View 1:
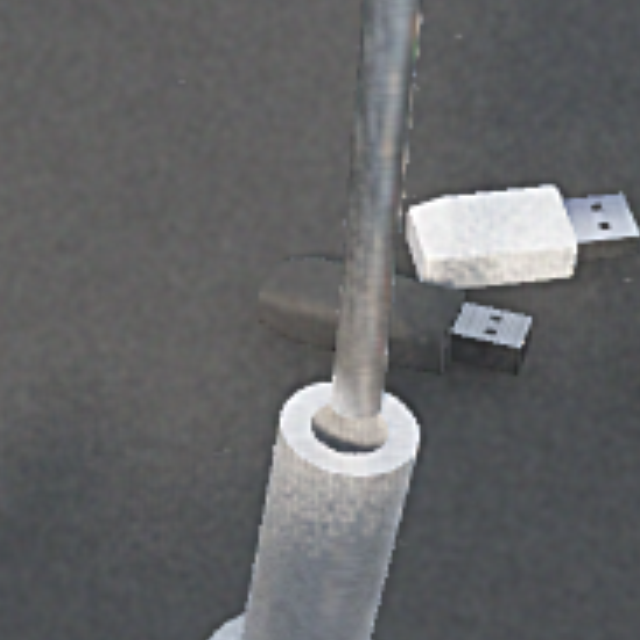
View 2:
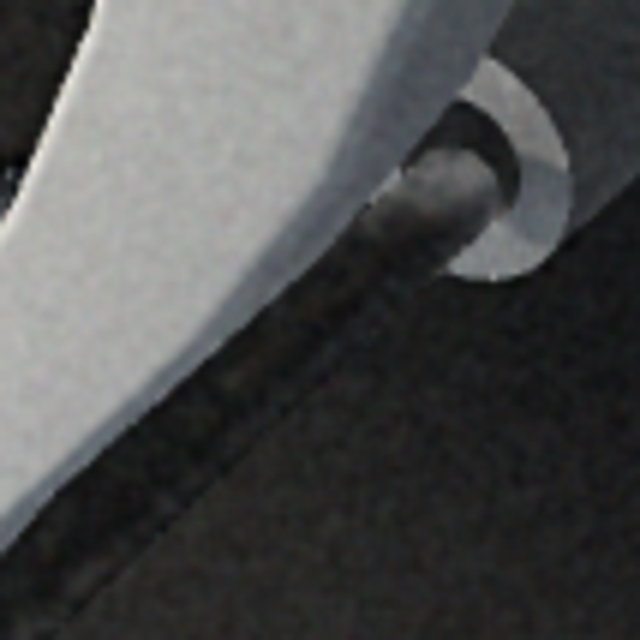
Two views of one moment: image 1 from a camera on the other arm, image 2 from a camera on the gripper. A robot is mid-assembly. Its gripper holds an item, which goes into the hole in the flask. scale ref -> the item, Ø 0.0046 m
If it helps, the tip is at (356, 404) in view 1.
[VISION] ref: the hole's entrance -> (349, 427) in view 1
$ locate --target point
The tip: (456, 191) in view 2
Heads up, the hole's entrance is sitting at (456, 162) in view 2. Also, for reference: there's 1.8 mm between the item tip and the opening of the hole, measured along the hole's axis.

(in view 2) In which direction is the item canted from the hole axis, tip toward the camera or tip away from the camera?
away
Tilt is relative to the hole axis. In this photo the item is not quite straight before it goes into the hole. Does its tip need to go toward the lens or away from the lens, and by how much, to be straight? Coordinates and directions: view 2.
Toward the lens, 7.7°
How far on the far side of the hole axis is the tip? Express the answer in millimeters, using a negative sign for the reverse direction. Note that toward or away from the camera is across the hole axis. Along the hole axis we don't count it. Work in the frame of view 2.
-0.6
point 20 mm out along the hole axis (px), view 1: (387, 250)
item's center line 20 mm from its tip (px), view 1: (374, 209)
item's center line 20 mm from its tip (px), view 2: (246, 384)
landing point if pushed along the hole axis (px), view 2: (477, 173)
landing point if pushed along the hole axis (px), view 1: (353, 419)
